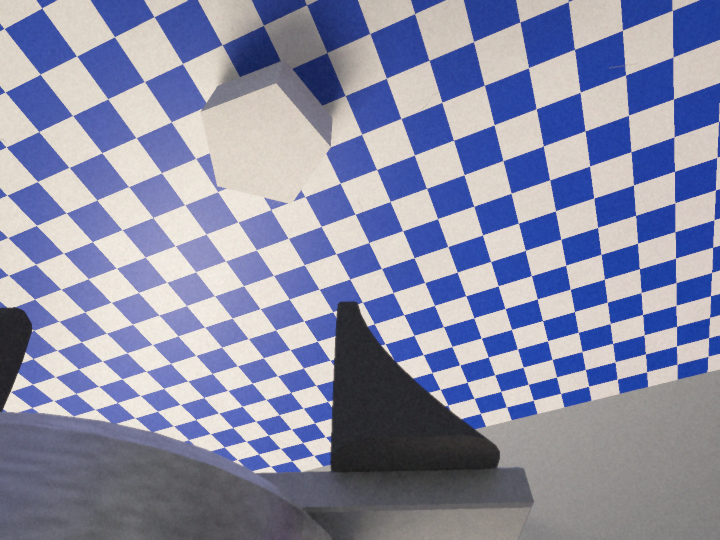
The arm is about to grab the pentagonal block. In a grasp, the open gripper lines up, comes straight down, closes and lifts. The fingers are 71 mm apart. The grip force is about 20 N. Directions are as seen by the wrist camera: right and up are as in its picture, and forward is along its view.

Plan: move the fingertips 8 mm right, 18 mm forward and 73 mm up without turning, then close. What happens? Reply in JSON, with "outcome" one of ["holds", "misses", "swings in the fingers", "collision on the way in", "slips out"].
{"outcome": "misses"}

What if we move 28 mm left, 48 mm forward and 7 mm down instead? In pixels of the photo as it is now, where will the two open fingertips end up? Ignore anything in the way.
(39, 325) and (257, 321)

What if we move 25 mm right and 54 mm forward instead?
(210, 302) and (419, 298)

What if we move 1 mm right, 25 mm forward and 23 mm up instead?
(92, 227) and (345, 223)

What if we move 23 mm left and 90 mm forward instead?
(118, 296) and (291, 293)
